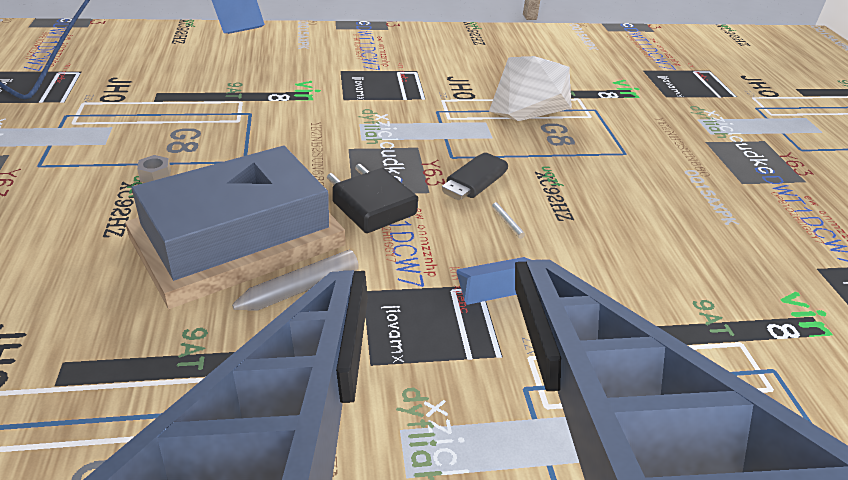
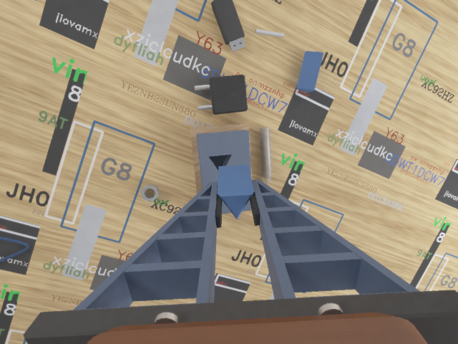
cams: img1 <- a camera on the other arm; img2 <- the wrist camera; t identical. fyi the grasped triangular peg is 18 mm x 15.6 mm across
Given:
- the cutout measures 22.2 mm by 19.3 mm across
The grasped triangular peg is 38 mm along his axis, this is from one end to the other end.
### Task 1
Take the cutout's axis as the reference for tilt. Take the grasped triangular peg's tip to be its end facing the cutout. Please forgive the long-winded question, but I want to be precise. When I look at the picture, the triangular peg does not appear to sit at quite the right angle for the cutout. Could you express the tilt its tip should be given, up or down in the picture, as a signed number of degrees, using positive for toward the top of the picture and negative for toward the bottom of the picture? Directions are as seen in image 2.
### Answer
-11°

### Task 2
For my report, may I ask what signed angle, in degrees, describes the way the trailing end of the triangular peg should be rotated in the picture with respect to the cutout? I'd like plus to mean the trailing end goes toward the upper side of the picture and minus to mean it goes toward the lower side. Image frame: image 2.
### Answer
+11°

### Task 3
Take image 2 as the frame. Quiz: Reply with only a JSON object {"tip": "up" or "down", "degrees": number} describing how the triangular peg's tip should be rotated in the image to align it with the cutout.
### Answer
{"tip": "down", "degrees": 11}

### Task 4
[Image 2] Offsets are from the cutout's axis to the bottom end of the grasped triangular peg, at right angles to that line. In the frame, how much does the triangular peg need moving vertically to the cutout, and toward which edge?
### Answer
6 mm, toward the bottom edge

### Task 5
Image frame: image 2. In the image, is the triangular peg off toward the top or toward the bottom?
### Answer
Top

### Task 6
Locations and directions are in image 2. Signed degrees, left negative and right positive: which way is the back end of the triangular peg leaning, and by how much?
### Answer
-8°

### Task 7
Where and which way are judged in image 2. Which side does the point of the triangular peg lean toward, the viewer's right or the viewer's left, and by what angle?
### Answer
The viewer's right, 8°

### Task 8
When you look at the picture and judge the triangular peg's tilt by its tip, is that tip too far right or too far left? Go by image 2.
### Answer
The tip is too far right.
